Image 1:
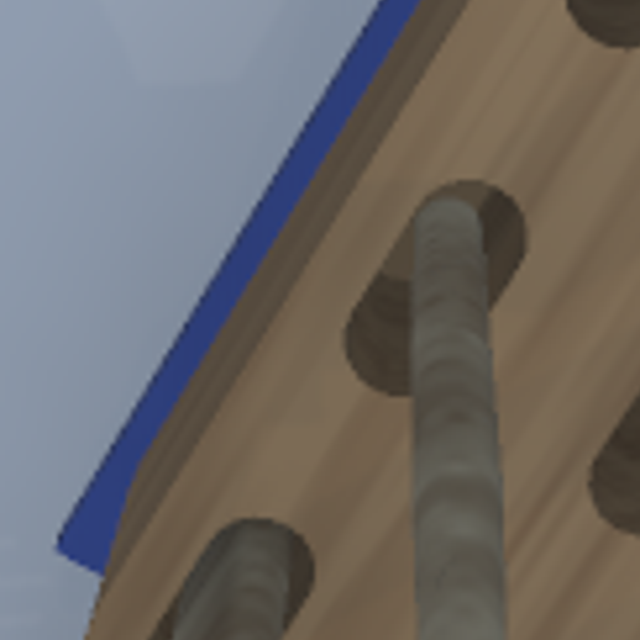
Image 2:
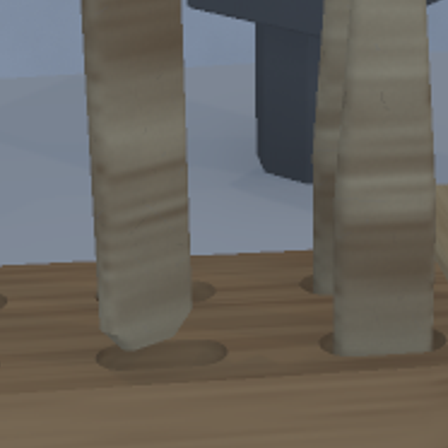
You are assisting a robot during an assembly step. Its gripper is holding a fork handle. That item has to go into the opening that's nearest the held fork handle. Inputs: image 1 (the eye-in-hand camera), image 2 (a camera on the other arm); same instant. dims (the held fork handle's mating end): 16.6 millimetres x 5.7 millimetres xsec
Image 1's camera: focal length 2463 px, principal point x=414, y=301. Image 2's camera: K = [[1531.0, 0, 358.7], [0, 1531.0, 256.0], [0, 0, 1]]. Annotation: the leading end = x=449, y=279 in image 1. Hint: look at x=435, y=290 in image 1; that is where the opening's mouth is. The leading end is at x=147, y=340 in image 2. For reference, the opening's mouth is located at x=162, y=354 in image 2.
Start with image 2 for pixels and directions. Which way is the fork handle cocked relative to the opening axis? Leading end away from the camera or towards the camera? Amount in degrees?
0°
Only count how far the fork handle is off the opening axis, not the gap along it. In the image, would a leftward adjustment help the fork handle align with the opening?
No
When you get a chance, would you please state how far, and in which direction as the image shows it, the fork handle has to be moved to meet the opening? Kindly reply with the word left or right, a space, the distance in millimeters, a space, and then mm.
right 2.2 mm
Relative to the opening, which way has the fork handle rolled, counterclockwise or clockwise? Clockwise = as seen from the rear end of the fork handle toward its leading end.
Counterclockwise
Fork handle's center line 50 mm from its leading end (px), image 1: x=457, y=503
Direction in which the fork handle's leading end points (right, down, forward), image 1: [0.00, -0.30, 0.95]
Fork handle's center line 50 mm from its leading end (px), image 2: x=133, y=35
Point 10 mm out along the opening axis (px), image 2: x=159, y=297
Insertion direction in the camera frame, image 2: [-0.01, 0.93, 0.37]
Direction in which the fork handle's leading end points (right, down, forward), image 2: [-0.01, 0.93, 0.37]
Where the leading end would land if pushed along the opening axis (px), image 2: x=148, y=355
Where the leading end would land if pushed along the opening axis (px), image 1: x=449, y=270
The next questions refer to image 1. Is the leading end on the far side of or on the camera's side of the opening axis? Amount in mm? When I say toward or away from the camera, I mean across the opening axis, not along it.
Camera's side, 1.8 mm
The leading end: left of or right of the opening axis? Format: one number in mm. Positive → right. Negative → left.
1.3
